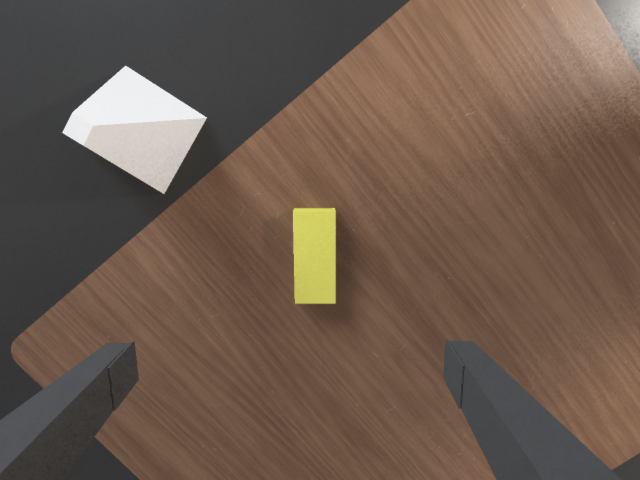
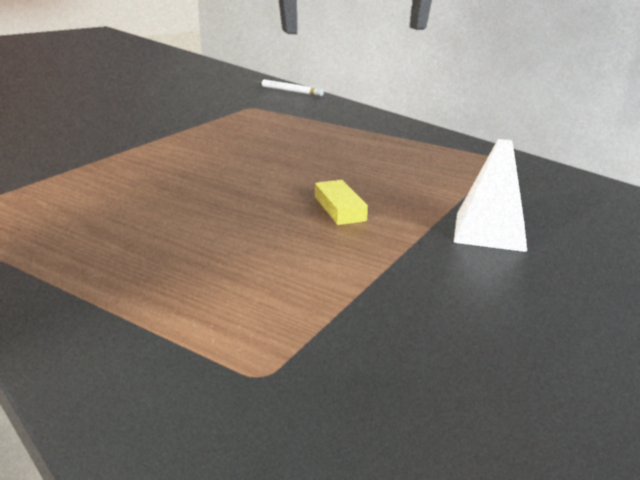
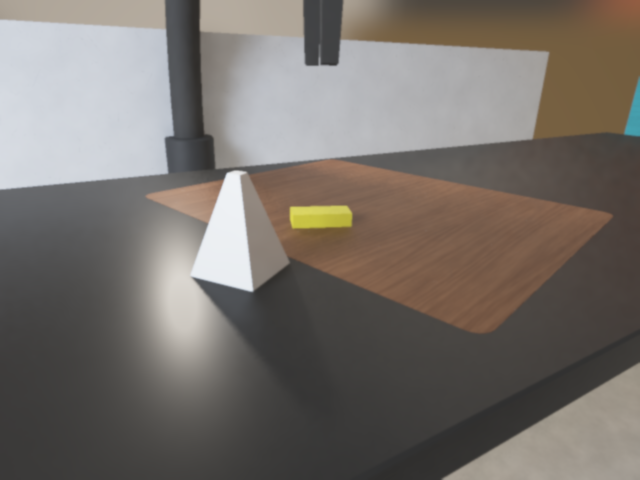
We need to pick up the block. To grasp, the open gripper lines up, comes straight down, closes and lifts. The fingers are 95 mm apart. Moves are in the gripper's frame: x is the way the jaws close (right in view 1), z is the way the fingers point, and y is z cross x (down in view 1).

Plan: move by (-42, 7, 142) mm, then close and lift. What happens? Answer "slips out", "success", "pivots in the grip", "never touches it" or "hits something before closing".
hits something before closing
